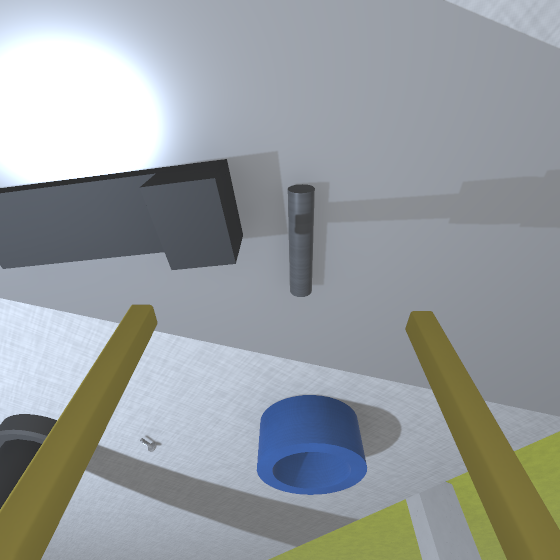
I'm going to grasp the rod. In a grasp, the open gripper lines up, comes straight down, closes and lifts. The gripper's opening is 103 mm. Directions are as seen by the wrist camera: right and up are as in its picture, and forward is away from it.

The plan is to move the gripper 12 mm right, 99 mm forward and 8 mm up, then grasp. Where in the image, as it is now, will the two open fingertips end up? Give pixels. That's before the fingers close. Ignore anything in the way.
(226, 287) and (368, 290)

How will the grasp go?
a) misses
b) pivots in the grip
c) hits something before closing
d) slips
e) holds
e

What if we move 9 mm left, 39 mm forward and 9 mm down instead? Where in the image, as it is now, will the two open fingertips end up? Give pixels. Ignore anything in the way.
(167, 322) and (359, 326)

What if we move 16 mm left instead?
(116, 314) and (367, 319)
